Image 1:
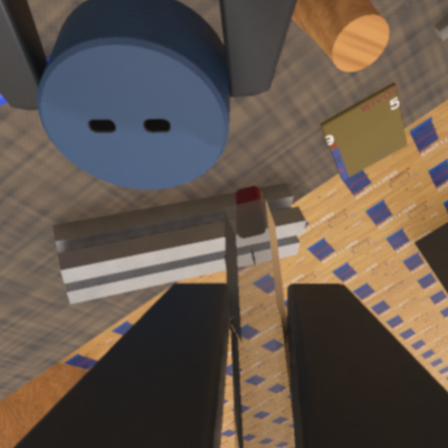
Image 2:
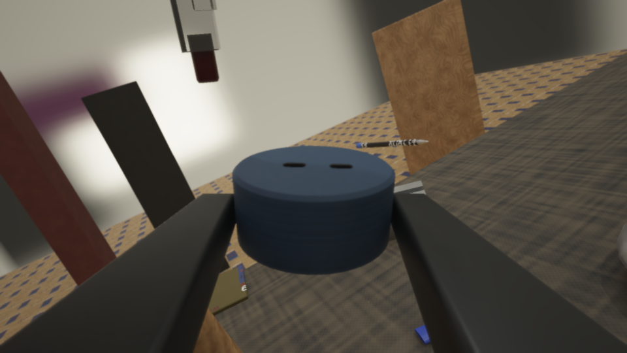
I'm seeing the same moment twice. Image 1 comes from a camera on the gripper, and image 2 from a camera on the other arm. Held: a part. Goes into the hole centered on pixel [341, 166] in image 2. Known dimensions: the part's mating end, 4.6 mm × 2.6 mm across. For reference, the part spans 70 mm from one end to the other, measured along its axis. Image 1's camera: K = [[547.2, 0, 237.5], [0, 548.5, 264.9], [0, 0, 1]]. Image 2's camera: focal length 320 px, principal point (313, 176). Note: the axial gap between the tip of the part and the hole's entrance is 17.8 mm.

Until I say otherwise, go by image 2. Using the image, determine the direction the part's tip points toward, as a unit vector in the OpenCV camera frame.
[0.07, 0.91, 0.42]
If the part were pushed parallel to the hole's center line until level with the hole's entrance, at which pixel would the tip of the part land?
(216, 163)
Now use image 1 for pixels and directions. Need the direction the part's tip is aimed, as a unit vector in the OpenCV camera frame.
[-0.04, -0.76, 0.65]
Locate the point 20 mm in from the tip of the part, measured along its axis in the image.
(255, 285)
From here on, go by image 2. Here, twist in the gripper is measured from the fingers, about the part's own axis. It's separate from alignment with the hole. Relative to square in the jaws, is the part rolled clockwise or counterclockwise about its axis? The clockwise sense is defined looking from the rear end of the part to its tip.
Counterclockwise
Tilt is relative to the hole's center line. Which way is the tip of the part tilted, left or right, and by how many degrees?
Right, 5 degrees
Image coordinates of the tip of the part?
(208, 82)
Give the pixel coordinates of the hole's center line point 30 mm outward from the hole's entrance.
(347, 17)
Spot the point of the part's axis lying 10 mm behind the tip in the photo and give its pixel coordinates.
(198, 28)
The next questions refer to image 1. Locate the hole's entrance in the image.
(102, 126)
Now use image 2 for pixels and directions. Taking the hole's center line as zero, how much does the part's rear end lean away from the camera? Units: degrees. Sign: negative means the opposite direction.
-4
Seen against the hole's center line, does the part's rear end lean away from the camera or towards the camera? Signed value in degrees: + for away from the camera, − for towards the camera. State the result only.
-4
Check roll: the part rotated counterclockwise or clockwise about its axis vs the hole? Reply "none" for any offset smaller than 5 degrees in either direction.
Counterclockwise
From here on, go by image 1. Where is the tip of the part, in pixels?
(248, 192)
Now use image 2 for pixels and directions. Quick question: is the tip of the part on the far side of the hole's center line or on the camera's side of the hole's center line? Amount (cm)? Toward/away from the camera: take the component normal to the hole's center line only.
0.40 cm to the far side
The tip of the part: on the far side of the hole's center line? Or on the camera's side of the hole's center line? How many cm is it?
0.40 cm to the far side
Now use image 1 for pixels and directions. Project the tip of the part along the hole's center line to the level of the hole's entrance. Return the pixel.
(249, 122)
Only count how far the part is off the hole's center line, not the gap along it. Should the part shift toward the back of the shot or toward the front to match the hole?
Toward the back
